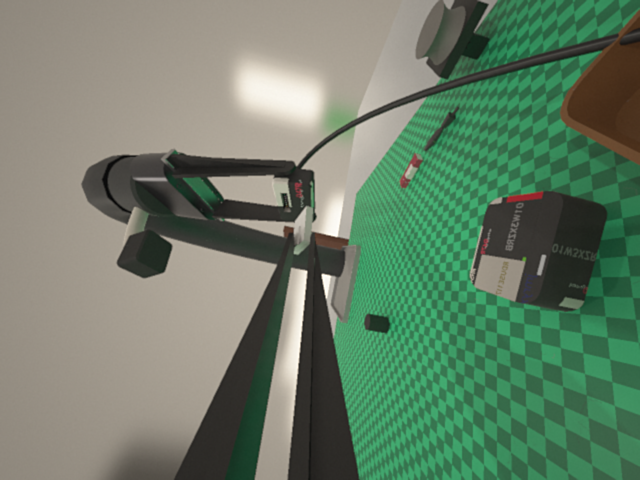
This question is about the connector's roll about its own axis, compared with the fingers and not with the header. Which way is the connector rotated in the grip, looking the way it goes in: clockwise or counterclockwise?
clockwise
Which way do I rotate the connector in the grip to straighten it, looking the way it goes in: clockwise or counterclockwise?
counterclockwise
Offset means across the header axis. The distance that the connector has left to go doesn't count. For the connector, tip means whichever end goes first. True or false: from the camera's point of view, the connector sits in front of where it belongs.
True
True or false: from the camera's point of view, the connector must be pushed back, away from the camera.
True
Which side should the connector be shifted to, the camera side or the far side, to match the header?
The far side, 15.1 mm.
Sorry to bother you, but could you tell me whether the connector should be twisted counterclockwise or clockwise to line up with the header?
Counterclockwise
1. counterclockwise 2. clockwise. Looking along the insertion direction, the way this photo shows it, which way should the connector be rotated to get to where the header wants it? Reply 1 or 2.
1
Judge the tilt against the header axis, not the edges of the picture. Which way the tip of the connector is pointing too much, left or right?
It points too much to the left.
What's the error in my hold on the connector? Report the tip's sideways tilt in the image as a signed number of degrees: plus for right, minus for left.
-3.9°
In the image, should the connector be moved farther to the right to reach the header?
No
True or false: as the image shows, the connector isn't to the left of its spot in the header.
True
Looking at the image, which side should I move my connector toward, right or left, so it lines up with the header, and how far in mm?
Left, 15.4 mm
